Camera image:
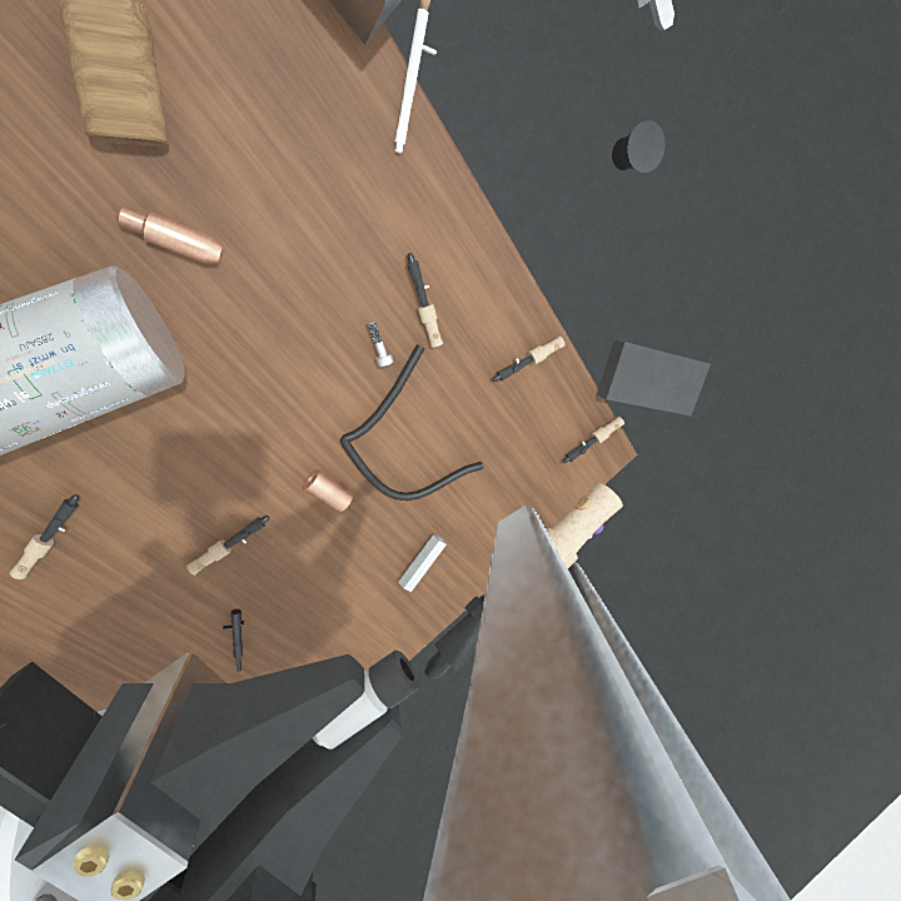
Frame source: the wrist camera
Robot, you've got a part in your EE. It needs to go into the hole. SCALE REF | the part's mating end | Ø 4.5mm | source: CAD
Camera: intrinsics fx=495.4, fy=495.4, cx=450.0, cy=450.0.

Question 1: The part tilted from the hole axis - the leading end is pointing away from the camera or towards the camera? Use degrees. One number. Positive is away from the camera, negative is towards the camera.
-8
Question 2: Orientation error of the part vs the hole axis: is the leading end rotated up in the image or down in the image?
Down
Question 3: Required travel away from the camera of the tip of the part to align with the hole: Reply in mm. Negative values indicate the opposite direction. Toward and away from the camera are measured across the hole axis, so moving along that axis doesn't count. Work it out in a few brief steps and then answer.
Leading end at [427, 675], hole at [407, 669]
Gap along the axis ≈ 0.7 mm
Pushed straight in, it lands at [424, 677]
Its miss has a component of 11.6 px away from the camera
Scale that way ≈ 1.31 px/mm
Offset = 11.6 / 1.31 = 8.9 mm
=> -8.9
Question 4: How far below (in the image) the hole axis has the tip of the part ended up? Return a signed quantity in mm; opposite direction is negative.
+3.6
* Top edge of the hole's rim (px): [401, 658]
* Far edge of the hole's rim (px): [410, 667]
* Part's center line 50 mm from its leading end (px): [574, 529]
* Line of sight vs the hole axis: 73°
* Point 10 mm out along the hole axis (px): [444, 643]
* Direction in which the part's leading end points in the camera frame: [-0.73, 0.66, -0.18]
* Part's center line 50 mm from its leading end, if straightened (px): [603, 554]
